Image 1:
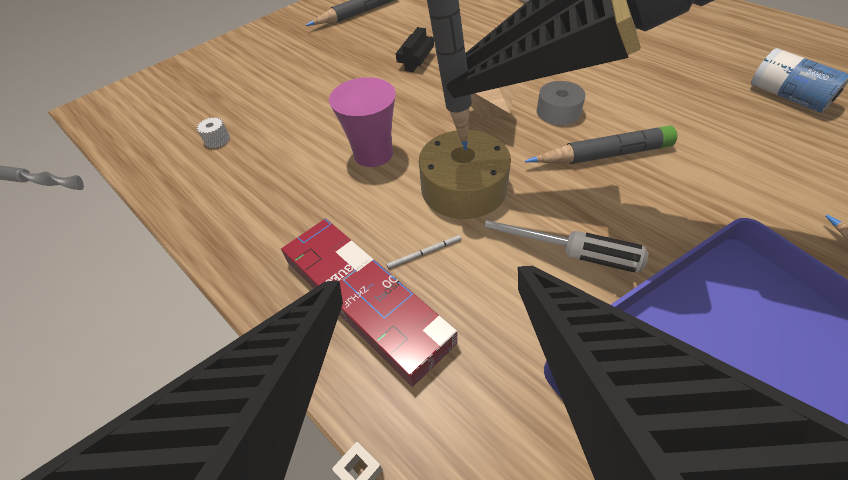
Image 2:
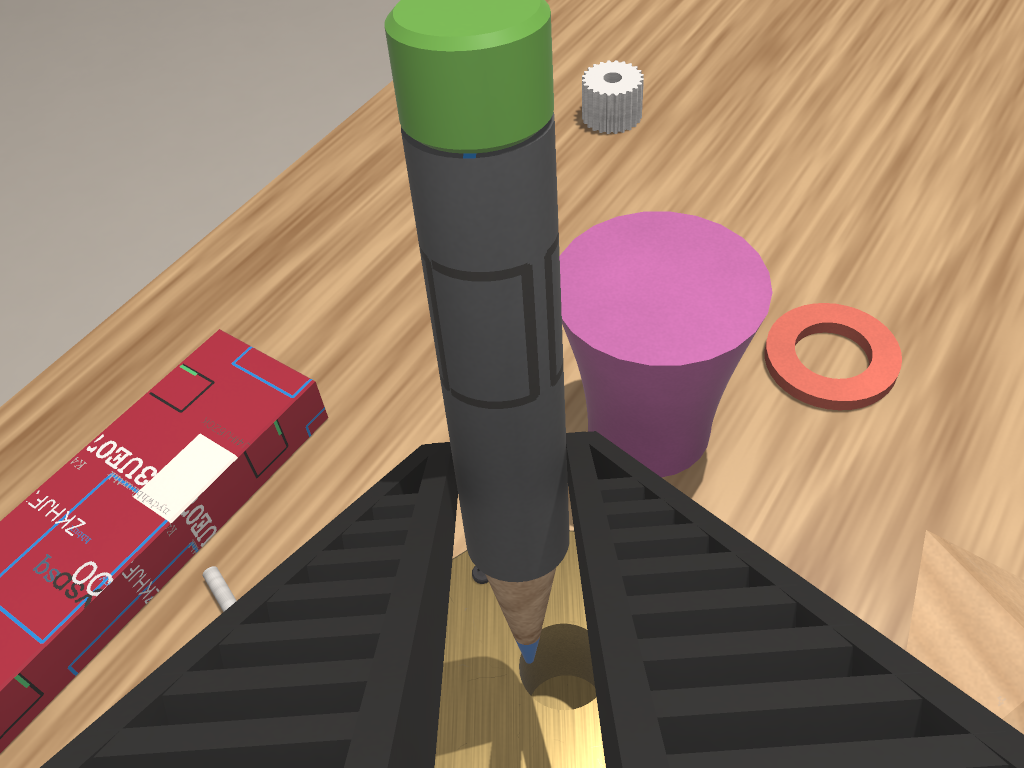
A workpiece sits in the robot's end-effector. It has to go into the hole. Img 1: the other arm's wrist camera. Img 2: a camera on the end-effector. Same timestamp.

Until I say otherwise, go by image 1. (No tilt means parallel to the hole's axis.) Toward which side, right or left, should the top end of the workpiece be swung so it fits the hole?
right
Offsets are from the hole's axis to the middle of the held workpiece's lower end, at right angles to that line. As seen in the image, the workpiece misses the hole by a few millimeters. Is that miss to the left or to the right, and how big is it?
To the right, 2 mm
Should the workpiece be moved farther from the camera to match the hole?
Yes
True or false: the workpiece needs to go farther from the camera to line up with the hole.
True
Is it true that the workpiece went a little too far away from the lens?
No
